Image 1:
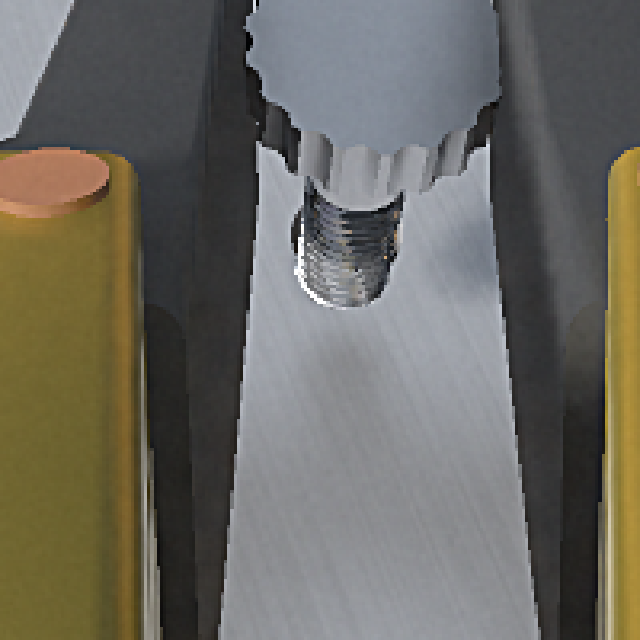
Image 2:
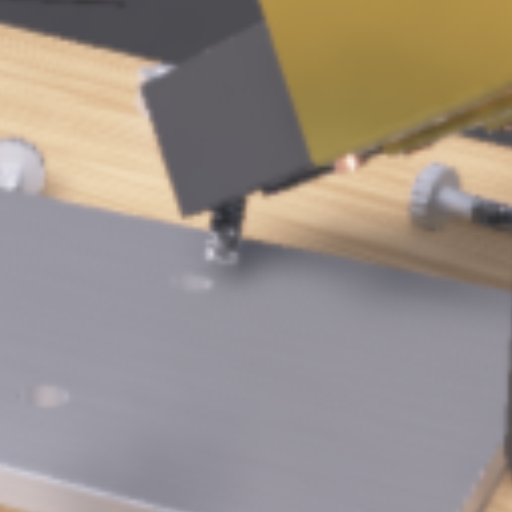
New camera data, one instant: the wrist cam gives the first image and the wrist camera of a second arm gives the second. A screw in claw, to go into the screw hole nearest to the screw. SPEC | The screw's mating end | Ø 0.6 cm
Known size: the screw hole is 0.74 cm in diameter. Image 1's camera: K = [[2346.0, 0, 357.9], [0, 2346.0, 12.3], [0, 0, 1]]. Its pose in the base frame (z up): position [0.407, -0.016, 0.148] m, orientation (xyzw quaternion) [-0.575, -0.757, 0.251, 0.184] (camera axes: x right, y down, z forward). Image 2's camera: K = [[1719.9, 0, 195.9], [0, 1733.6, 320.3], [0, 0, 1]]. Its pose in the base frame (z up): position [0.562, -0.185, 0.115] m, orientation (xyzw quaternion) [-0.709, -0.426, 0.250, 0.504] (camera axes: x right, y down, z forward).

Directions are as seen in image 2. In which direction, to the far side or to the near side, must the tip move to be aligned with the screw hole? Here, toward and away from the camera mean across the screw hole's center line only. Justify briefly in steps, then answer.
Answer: Image 2: tip at [221, 257], screw hole at [190, 282]
Image 1: tip at [342, 270], screw hole at [347, 233]
Let g be the gap along the axis, d the offset away from image 2's camera, and s the offset to the right in image 2
s ≈ 4.8 mm
In image 2 it looks 4.5 mm out along the axis: 0.94 g + 0.35 d = 4.5
In image 1 it looks -0.3 mm across the axis (right is positive): 0.77 d + 0.64 s = -0.3
Solving: g = 6.4 mm, d = -4.4 mm
Final answer: far side

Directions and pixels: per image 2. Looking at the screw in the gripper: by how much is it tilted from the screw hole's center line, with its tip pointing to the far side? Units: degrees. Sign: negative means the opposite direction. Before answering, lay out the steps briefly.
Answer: Tip at [221, 257]
10 mm back along its center line: [230, 198]
If it were straight, that would be at [226, 199]
The difference has a component of 1.2 px to the far side
At about 1.85 px/mm, that's 1.2 / 1.85 = 0.6 mm
Its top leans asin(0.6 / 10) = 3° that way, so its tip points to the near side
Final answer: -3

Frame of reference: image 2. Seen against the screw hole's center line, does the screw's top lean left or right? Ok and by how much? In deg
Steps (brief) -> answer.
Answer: Tip at [221, 257]
10 mm back along its center line: [230, 198]
If it were straight, that would be at [226, 199]
The difference has a component of 4.1 px right
At about 6.13 px/mm, that's 4.1 / 6.13 = 0.7 mm
Its top leans asin(0.7 / 10) = 4° that way, so its tip points left
Final answer: right, 4°
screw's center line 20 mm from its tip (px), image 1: [370, 91]
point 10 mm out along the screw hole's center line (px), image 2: [194, 226]
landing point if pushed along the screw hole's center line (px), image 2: [218, 294]
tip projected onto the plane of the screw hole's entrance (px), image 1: [344, 320]

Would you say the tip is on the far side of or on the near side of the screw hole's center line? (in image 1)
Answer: near side

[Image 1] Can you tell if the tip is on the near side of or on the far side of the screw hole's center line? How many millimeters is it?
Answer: near side, 6.5 mm
